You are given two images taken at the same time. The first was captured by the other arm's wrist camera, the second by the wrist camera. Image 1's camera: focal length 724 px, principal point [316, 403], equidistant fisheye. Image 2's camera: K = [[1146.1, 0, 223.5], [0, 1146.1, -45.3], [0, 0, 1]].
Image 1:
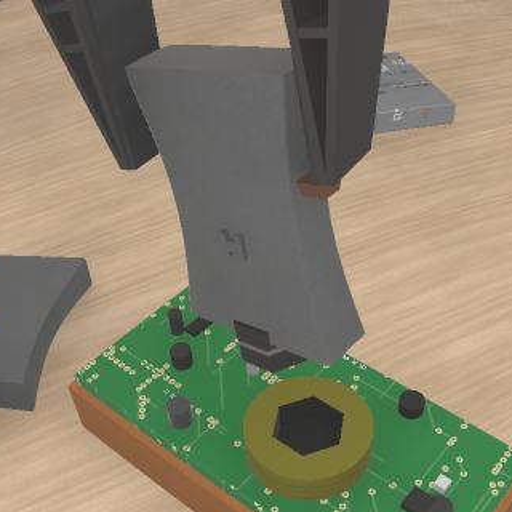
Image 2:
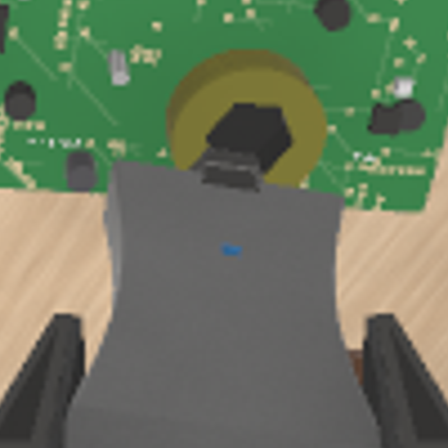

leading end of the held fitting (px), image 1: [279, 349]
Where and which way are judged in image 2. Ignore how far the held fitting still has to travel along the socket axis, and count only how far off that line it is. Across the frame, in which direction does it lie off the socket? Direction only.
left
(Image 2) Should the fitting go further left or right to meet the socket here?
right
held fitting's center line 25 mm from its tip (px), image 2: [223, 271]
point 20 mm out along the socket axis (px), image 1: [308, 366]
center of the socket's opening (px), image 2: [250, 139]
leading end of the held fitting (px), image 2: [223, 185]
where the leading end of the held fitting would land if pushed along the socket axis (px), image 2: [205, 131]
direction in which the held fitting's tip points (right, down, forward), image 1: [0.13, 0.72, 0.68]
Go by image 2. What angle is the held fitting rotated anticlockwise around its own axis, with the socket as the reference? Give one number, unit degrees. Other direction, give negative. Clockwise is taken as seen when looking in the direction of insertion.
+0.5
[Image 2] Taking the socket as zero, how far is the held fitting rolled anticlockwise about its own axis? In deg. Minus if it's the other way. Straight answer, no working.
+0.5
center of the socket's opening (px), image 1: [308, 425]
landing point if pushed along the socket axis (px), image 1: [281, 403]
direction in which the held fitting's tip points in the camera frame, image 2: [0.00, -0.34, 0.94]
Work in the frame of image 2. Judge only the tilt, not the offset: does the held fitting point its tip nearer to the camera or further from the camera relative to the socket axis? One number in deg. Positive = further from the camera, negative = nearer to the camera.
+5.8
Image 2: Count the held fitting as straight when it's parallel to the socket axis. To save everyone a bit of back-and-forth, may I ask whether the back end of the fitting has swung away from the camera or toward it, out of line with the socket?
Toward
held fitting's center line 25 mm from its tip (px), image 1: [258, 252]
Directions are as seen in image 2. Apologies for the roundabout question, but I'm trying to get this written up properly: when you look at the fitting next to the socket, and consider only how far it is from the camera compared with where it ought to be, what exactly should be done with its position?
Move it farther from the camera
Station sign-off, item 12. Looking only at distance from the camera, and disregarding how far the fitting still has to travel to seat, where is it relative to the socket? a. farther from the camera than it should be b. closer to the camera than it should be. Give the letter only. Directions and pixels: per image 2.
b
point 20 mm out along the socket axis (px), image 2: [273, 199]
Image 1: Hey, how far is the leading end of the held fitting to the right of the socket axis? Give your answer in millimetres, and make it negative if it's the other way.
-6.2
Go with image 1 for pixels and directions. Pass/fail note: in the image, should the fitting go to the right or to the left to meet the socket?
To the right
